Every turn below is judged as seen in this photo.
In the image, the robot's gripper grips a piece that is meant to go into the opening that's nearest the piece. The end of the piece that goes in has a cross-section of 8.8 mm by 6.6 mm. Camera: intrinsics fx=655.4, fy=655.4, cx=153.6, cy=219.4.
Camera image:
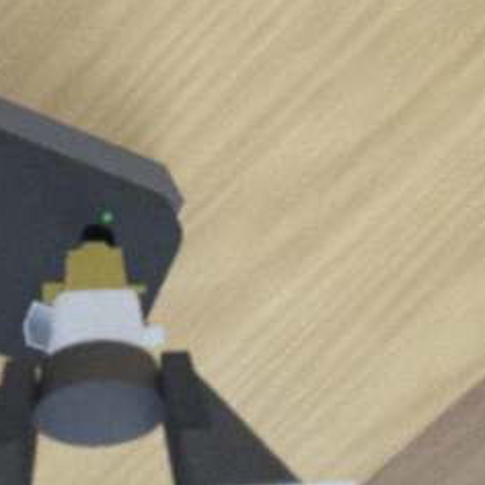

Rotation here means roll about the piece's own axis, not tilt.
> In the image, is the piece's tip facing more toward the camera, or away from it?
Away

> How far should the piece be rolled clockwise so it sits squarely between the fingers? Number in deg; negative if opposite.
0
